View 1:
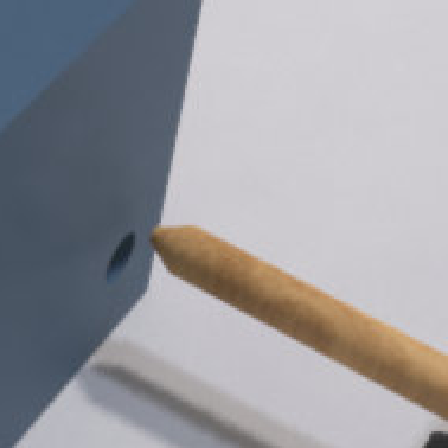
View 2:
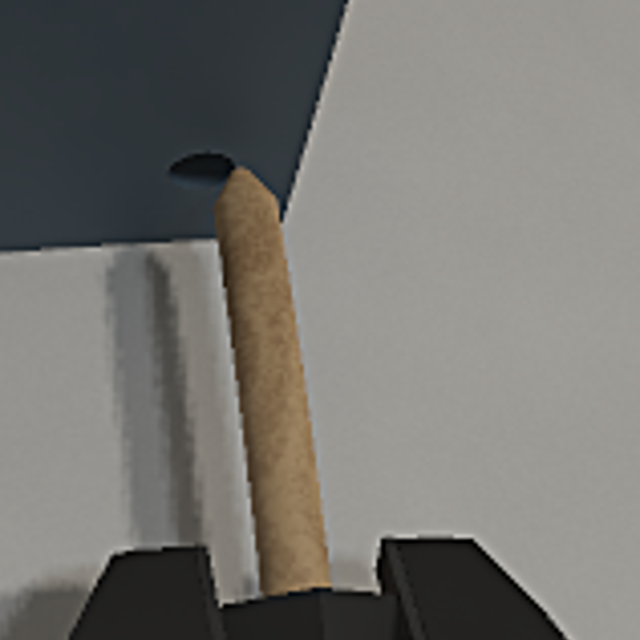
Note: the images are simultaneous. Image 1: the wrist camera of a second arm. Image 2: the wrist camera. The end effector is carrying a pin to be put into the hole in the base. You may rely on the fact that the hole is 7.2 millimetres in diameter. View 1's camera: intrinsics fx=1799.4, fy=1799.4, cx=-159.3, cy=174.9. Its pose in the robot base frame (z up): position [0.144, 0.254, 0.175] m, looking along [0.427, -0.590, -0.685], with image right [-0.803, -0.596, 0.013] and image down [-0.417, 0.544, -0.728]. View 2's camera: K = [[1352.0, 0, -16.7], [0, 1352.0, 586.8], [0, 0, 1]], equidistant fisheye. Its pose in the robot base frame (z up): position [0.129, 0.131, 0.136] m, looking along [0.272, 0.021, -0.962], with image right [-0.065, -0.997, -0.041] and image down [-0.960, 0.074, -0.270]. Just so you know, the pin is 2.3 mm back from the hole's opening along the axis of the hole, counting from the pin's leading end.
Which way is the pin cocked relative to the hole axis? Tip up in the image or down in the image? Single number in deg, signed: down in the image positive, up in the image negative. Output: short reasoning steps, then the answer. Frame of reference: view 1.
Tip at (153, 234)
30 mm back along its center line: (378, 351)
If it were straight, that would be at (380, 345)
The difference has a component of 6.6 px down in the image
At about 8.64 px/mm, that's 6.6 / 8.64 = 0.8 mm
Its rear end leans asin(0.8 / 30) = 2° that way, so its tip points up in the image
=> -2
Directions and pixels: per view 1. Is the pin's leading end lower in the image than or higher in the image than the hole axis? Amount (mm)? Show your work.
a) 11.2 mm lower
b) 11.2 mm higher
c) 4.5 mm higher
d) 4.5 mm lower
Tip at (153, 234), hole at (120, 258)
Gap along the axis ≈ 2.3 mm
Pushed straight in, it lands at (137, 226)
Its miss has a component of 36.2 px up in the image
Scale that way ≈ 8.1 px/mm
Offset = 36.2 / 8.1 = 4.5 mm
=> c
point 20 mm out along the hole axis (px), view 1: (266, 331)
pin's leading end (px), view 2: (240, 173)
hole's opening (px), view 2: (201, 171)
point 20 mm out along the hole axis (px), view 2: (228, 338)
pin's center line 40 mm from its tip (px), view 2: (290, 543)
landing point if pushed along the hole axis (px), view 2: (236, 155)
